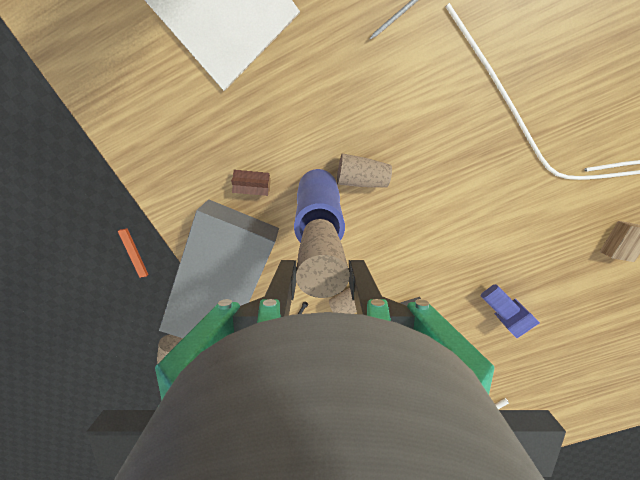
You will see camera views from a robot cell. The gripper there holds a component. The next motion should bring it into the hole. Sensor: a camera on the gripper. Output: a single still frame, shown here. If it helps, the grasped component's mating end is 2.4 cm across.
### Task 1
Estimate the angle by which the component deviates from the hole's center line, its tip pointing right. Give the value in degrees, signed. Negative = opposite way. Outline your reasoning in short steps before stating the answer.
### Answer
Tip at (319, 233)
30 mm back along its center line: (321, 263)
If it were straight, that would be at (320, 257)
The difference has a component of 1.0 px right
At about 2.0 px/mm, that's 1.0 / 2.0 = 0.5 mm
Its rear end leans asin(0.5 / 30) = 1° that way, so its tip points left
Answer: -1
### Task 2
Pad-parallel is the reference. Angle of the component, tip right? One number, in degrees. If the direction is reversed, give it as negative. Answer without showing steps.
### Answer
-2
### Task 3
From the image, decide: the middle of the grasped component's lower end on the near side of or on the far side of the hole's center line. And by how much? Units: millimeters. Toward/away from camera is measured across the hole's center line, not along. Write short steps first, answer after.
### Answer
Tip at (319, 233), hole at (319, 227)
Gap along the axis ≈ 8.5 mm
Pushed straight in, it lands at (319, 228)
Its miss has a component of 0.5 px to the far side
Scale that way ≈ 1.52 px/mm
Offset = 0.5 / 1.52 = 0.3 mm
Answer: Far side, 0.3 mm
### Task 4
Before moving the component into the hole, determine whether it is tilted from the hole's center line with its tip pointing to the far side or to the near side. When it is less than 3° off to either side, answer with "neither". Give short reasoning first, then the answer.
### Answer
If it were straight, the component would be seen about 23° from end-on
It's seen about 30° from end-on
Its rear end leans 30 - 23 = 7° to the far side, so its tip points to the near side
Answer: Near side
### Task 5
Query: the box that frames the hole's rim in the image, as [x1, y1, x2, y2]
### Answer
[299, 208, 339, 246]
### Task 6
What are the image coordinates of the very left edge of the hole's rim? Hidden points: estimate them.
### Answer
(299, 228)
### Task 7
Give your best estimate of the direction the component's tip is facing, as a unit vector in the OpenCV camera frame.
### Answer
[-0.04, -0.51, 0.86]
